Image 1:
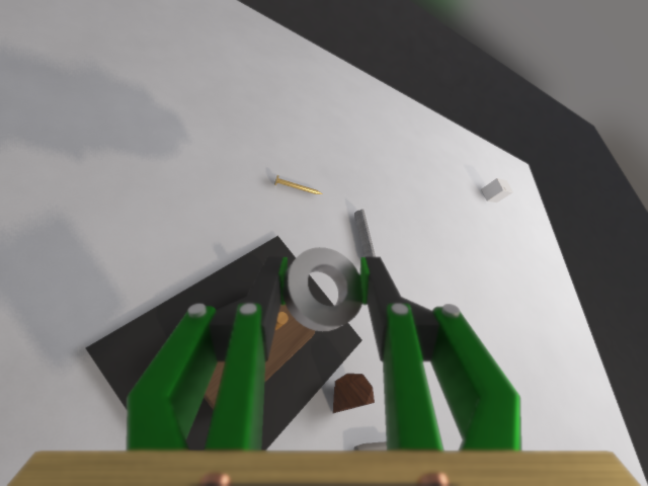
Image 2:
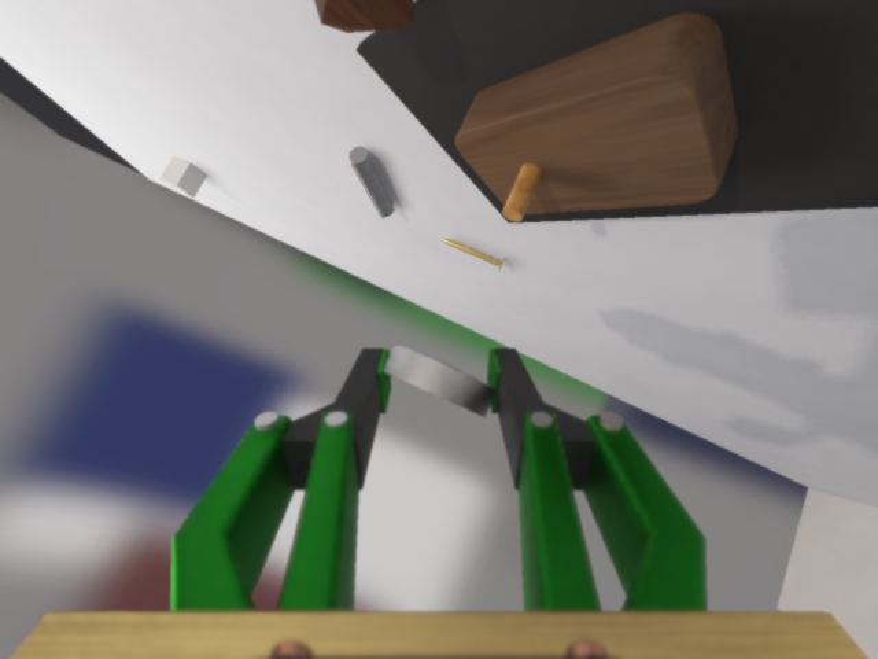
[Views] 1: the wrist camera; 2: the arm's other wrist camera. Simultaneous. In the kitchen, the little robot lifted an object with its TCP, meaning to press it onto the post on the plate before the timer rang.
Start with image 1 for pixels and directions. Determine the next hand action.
It's lined up and straight, so guide it straight on.
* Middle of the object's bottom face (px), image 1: (319, 291)
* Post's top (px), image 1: (282, 317)
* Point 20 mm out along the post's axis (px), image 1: (293, 308)
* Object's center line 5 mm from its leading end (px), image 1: (324, 287)
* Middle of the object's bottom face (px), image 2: (445, 368)
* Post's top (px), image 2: (512, 215)
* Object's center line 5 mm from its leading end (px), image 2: (438, 384)
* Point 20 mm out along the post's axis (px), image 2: (488, 269)
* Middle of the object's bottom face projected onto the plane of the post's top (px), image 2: (513, 212)
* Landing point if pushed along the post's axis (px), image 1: (281, 321)
